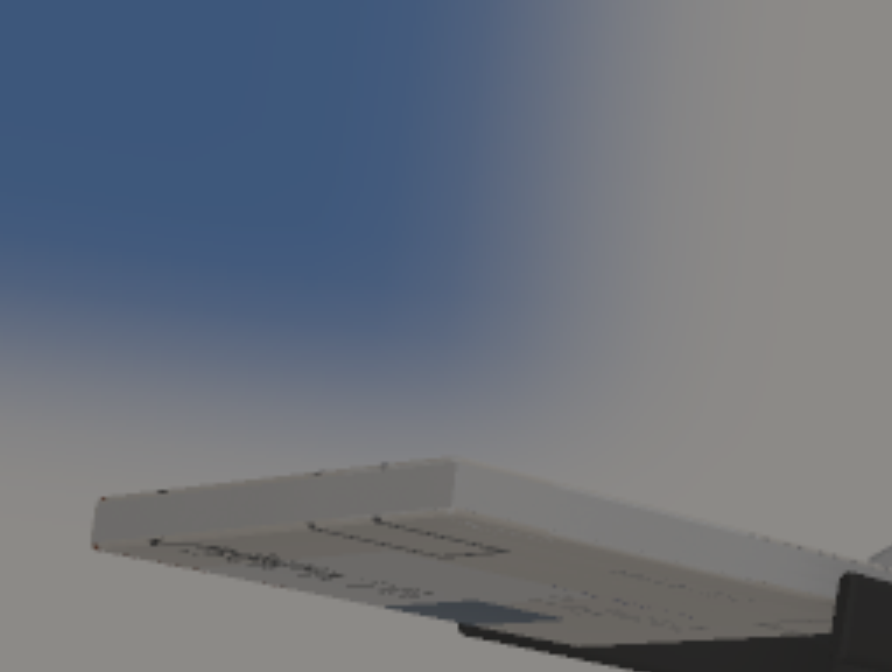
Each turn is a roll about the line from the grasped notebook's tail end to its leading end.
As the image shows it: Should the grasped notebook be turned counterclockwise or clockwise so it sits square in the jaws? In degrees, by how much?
5 deg clockwise
